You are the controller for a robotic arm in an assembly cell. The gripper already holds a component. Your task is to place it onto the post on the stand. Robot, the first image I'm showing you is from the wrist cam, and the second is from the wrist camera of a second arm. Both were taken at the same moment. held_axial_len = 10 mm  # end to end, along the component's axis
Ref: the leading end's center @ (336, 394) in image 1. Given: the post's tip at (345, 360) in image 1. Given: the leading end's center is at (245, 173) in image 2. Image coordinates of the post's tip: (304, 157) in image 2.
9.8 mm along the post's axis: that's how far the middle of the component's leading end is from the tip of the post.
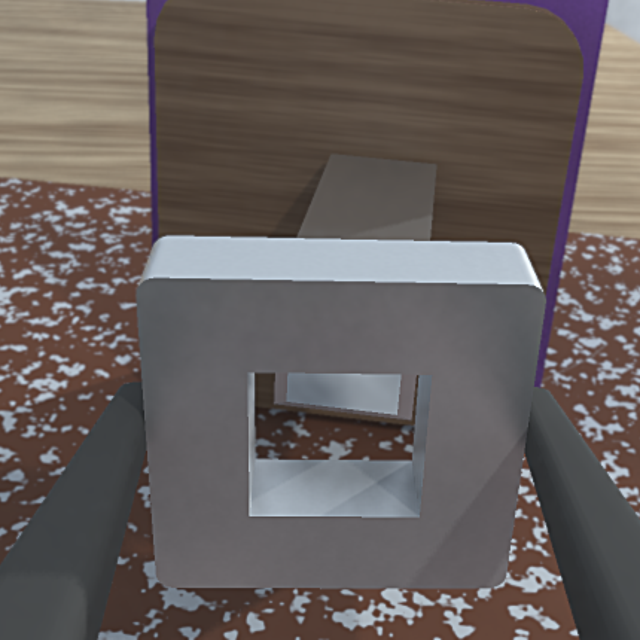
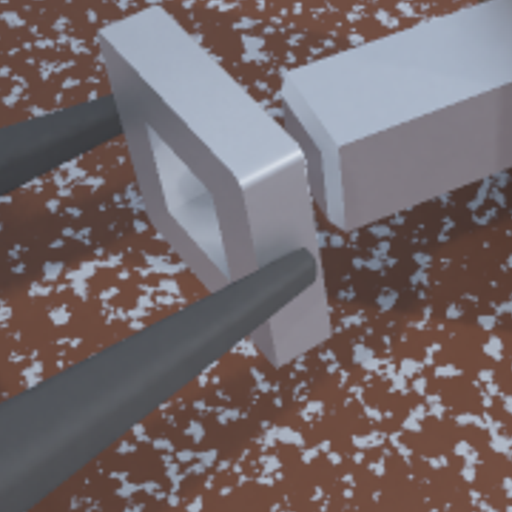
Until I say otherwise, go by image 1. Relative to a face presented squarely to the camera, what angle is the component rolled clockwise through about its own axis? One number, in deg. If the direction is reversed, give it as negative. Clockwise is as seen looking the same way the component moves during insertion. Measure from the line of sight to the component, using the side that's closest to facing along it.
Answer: 3
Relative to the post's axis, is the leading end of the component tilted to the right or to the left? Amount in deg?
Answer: 8° left
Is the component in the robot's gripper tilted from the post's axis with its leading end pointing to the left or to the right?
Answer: left
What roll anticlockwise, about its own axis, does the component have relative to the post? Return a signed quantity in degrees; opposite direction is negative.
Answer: 2
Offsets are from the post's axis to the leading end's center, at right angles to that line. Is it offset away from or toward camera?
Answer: Toward
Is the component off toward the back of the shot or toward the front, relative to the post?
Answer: Toward the front
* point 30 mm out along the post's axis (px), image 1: (309, 516)
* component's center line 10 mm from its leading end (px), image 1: (337, 447)
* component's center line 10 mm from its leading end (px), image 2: (189, 202)
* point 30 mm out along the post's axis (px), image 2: (122, 225)
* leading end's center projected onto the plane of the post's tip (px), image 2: (304, 151)
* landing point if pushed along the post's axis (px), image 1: (345, 352)
